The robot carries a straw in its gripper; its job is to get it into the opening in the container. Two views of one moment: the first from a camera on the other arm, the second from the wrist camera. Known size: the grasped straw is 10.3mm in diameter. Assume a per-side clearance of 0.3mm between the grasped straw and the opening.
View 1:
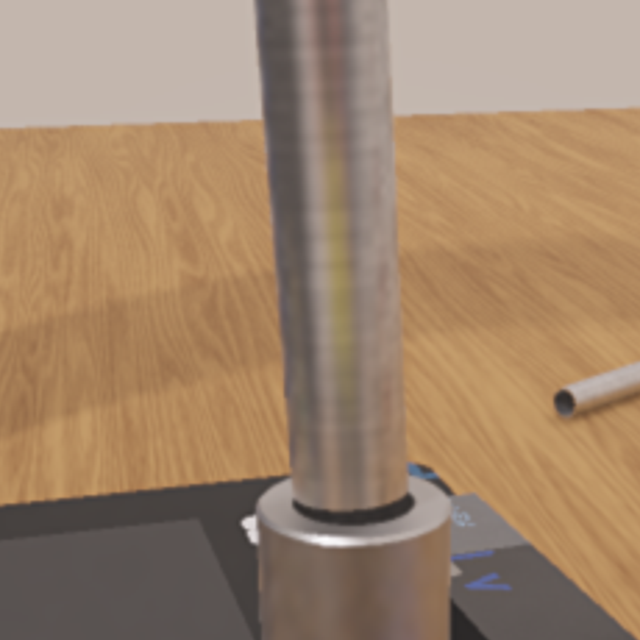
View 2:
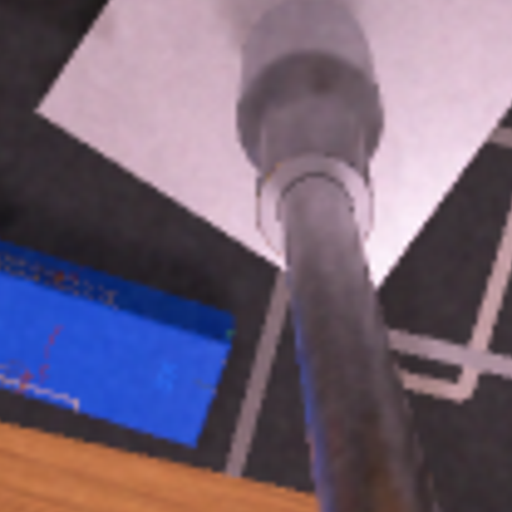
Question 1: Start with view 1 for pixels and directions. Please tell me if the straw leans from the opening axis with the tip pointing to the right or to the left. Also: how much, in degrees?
Right, 3°

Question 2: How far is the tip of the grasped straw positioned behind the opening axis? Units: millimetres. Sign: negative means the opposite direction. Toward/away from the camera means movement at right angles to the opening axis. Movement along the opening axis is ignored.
-0.2
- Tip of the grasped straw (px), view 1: (350,489)
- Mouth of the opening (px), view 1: (353,501)
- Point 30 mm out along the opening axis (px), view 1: (349,149)
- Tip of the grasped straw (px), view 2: (315,211)
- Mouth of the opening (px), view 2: (315,210)
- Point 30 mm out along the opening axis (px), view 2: (319,285)
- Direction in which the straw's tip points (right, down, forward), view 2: [-0.04, -0.21, 0.98]
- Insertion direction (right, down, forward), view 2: [0.00, -0.24, 0.97]
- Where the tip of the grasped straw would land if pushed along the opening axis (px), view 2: (315,208)
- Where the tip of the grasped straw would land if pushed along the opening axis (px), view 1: (350,502)

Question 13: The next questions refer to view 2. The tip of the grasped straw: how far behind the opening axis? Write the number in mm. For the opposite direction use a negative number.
-0.3

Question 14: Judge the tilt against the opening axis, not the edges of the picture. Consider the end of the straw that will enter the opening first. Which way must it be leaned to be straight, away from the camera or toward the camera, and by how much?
Toward the camera, 2°
